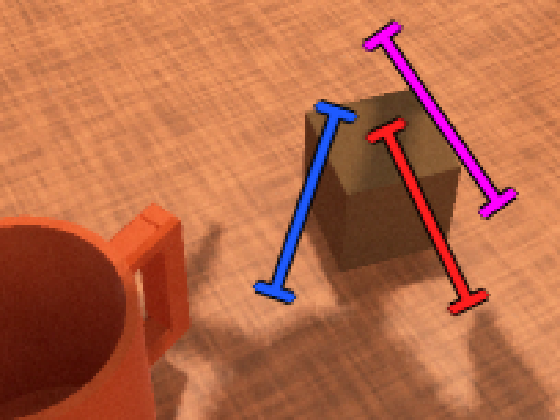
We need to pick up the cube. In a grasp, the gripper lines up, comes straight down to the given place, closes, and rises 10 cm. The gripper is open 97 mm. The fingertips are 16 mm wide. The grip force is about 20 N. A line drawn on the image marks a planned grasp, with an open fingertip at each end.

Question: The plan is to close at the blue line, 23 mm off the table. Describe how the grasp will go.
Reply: It slips out as the fingers close.
